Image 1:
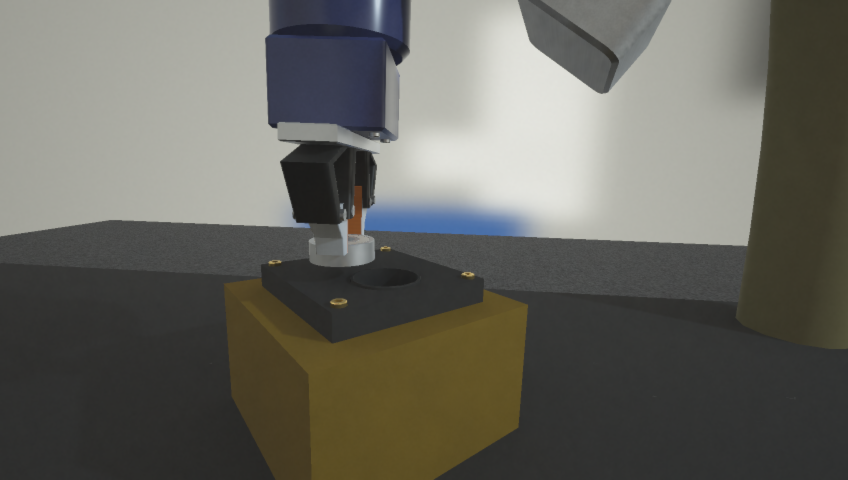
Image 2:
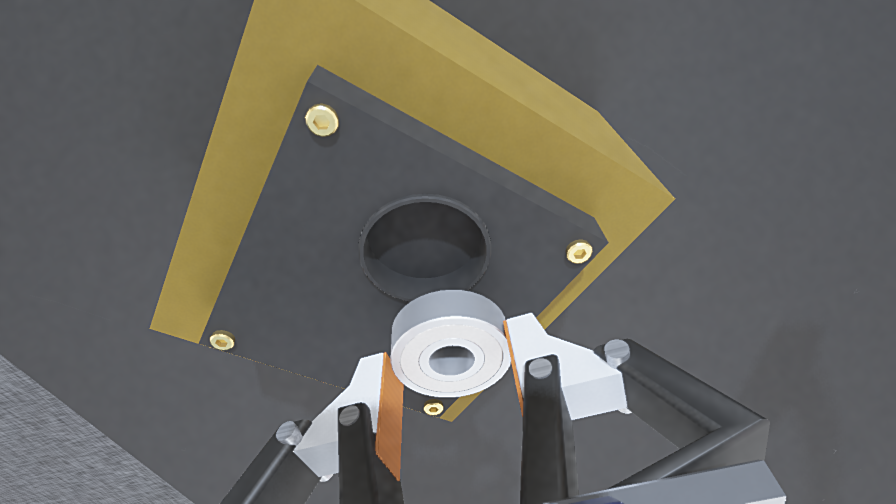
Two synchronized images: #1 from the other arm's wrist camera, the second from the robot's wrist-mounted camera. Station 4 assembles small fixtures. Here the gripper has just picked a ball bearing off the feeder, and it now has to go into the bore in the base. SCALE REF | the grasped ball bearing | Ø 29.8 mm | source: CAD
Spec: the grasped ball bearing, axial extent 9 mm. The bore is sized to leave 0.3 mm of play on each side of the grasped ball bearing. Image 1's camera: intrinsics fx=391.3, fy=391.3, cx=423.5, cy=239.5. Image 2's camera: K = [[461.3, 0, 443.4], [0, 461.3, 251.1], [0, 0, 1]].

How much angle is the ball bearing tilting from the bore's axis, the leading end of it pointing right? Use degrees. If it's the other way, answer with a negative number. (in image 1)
1
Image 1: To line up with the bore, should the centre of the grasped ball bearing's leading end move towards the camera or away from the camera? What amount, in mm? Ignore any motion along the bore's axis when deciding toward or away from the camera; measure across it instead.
towards, 5 mm
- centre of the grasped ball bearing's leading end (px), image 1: [342, 258]
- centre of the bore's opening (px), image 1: [385, 276]
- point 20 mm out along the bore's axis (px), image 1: [386, 234]
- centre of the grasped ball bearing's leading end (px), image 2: [449, 332]
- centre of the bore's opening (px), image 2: [425, 255]
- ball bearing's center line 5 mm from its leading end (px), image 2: [450, 347]
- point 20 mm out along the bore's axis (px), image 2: [426, 312]
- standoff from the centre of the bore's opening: 8 mm
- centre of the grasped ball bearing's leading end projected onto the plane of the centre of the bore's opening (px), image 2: [447, 312]
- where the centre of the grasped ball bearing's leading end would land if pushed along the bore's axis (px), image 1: [342, 274]
